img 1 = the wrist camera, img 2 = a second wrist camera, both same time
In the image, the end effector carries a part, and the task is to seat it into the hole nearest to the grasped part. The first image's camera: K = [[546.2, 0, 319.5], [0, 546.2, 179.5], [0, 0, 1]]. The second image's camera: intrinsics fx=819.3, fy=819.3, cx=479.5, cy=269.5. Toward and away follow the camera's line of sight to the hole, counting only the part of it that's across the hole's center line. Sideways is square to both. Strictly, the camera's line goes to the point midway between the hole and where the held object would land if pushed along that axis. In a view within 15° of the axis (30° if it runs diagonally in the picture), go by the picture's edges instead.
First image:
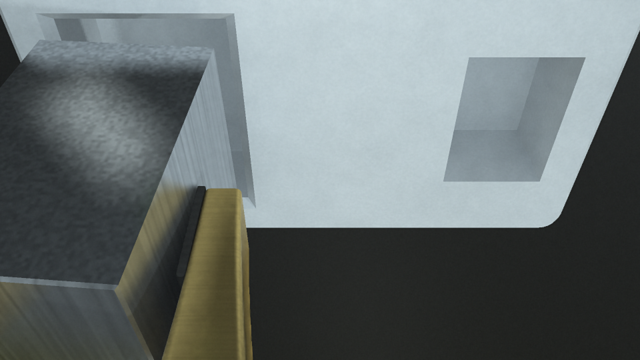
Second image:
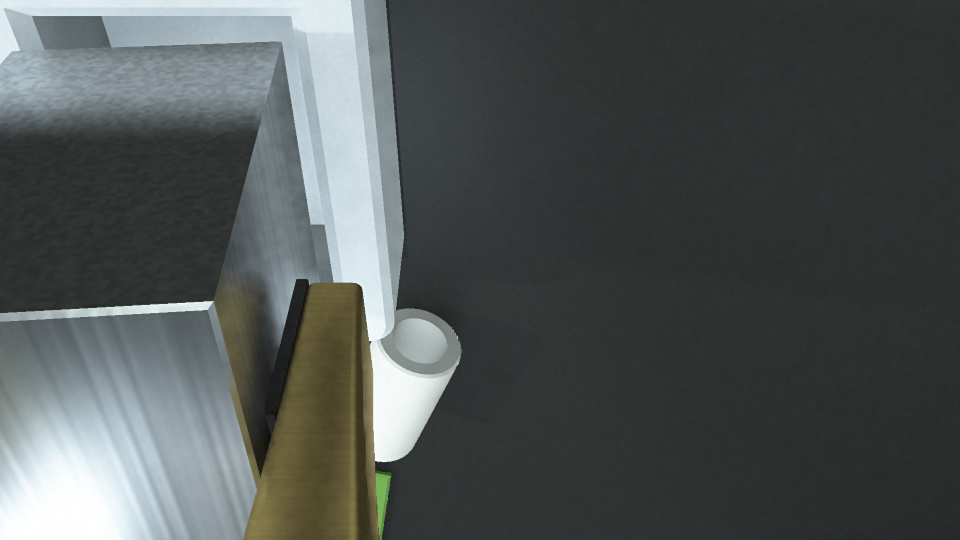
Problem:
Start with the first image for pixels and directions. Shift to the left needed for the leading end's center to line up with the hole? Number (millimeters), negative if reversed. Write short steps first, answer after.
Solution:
Leading end at (155, 140), hole at (162, 125)
Gap along the axis ≈ 5.5 mm
Pushed straight in, it lands at (161, 124)
Its miss has a component of 1.4 px to the left
Scale that way ≈ 4.83 px/mm
Offset = 1.4 / 4.83 = 0.3 mm
So: -0.3
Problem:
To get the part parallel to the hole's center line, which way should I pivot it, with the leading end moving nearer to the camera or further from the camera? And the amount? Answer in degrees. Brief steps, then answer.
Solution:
If it were straight, the part would be seen about 41° from end-on
It's seen about 47° from end-on
Its rear end leans 47 - 41 = 6° further from the camera, so its leading end points nearer to the camera
So: further, 6°
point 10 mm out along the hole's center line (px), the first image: (151, 155)
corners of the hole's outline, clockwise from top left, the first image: (49, 23), (224, 23), (247, 203), (114, 203)
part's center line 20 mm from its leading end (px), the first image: (123, 212)
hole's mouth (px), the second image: (200, 180)
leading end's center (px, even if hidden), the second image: (191, 205)
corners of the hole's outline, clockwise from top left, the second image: (25, 22), (288, 22), (333, 301), (132, 301)
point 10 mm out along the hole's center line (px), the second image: (180, 223)
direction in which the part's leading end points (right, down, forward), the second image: [-0.09, -0.61, 0.78]
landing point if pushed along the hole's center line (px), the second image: (201, 182)
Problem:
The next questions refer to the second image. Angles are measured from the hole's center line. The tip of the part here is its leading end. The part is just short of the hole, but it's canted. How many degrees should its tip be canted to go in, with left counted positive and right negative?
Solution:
-3°
